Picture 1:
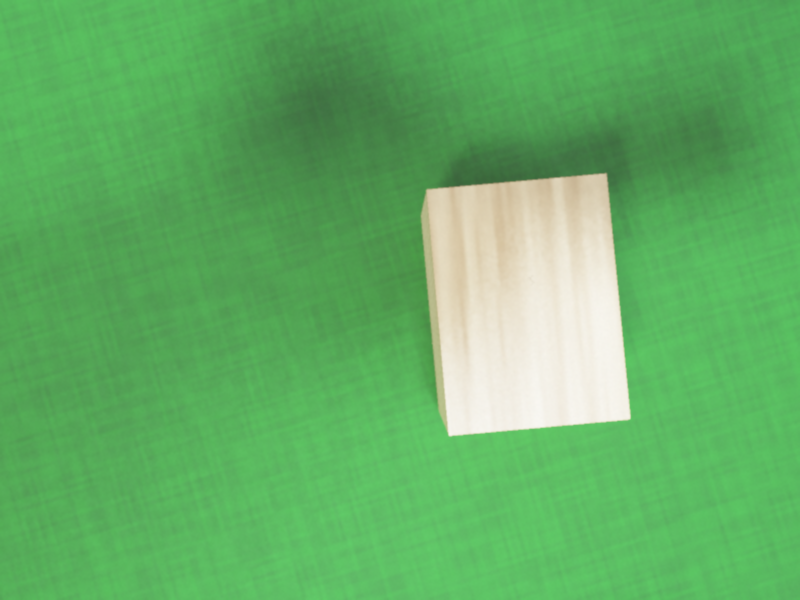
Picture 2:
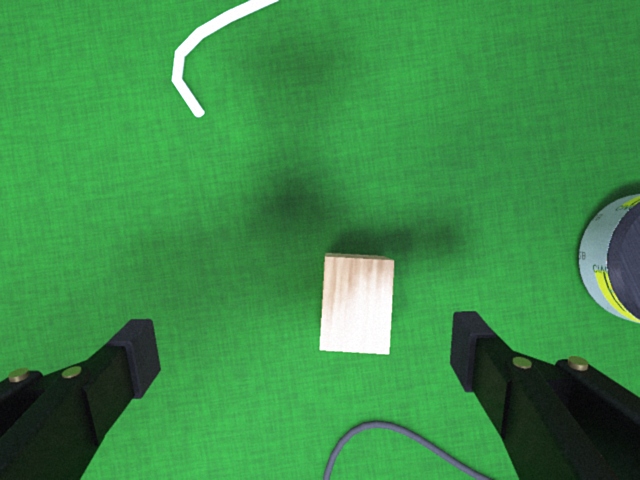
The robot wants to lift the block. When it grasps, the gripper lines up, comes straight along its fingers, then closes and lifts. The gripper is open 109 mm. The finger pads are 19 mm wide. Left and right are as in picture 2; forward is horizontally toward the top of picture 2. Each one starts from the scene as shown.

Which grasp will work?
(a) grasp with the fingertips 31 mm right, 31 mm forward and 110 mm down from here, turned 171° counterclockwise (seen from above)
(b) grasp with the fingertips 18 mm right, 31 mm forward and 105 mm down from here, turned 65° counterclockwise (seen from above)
(a)

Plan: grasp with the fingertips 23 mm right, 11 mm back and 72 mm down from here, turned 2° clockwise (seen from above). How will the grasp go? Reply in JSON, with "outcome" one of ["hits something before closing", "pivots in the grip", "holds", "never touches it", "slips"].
{"outcome": "never touches it"}

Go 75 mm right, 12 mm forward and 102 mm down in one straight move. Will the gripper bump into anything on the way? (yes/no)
yes

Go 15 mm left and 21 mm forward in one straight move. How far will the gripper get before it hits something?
All the way

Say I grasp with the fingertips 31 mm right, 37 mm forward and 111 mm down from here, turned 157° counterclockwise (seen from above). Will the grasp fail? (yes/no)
yes

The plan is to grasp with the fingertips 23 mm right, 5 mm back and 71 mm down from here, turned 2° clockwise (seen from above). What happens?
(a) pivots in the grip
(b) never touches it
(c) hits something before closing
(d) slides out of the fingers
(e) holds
b

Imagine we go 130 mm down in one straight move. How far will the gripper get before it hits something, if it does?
About 120 mm
